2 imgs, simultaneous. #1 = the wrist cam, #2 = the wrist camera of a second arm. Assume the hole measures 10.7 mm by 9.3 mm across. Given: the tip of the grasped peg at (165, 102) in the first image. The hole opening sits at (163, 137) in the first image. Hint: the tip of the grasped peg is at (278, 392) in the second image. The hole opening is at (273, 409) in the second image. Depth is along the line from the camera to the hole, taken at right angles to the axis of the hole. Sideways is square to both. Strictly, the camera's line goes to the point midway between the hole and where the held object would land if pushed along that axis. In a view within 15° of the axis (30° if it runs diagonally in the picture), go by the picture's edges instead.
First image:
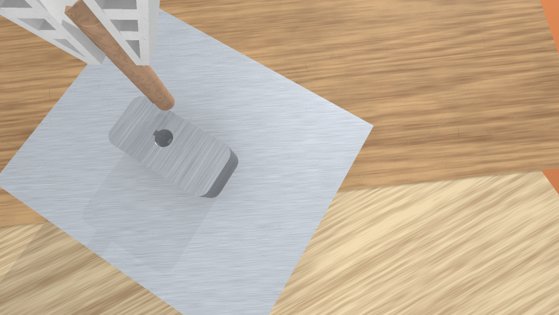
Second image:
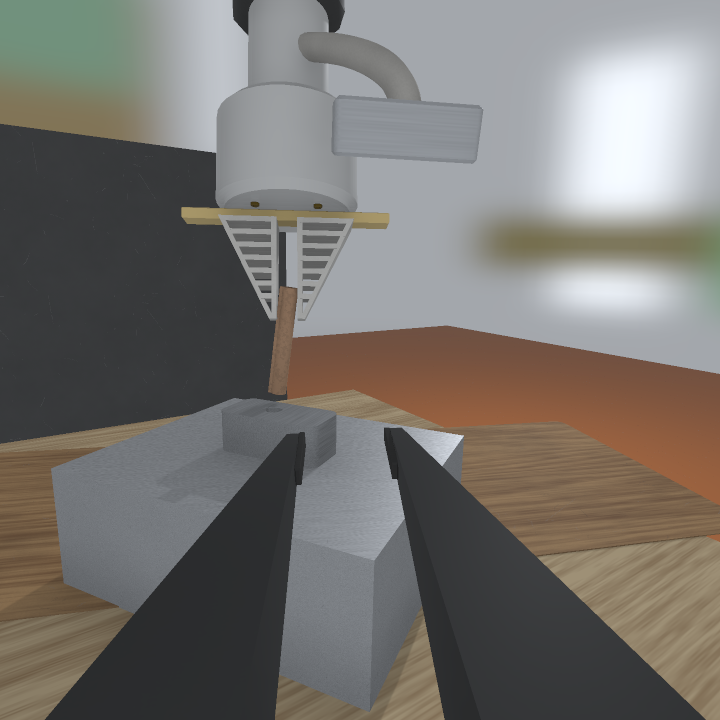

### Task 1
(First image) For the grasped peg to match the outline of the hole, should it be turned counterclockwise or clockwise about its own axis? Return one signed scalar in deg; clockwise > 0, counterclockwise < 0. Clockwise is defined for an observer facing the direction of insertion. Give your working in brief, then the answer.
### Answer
Across its tip, its midline runs from (154, 101) to (176, 102)
Matched to the hole, that would run from (156, 96) to (174, 107)
So it's rolled about 29° counterclockwise
Answer: 29

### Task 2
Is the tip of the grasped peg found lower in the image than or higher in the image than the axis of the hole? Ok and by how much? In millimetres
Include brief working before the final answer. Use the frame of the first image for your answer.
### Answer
Tip at (165, 102), hole at (163, 137)
Gap along the axis ≈ 4.9 mm
Pushed straight in, it lands at (169, 106)
Its miss has a component of 29.5 px toward the top of the picture
Scale that way ≈ 1.97 px/mm
Offset = 29.5 / 1.97 = 15.0 mm
Answer: 15.0 mm higher

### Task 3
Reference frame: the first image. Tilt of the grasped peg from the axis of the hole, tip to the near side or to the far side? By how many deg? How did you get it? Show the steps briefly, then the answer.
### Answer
If it were straight, the grasped peg would be seen about 33° from end-on
It's seen about 28° from end-on
Its tail end leans 33 - 28 = 5° to the near side, so its tip points to the far side
Answer: 5° to the far side
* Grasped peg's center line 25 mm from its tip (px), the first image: (145, 78)
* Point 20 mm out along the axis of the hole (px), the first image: (142, 125)
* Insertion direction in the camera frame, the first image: [0.01, 0.19, 0.98]
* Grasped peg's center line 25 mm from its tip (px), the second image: (283, 351)
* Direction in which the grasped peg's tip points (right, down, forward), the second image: [-0.14, 0.97, 0.20]
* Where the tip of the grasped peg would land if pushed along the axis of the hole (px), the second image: (278, 400)

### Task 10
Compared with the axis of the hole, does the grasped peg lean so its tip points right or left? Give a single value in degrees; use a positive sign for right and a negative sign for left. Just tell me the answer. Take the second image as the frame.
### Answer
-7

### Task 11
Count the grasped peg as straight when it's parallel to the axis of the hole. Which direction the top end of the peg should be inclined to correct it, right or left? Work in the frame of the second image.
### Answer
It should be inclined to the left.
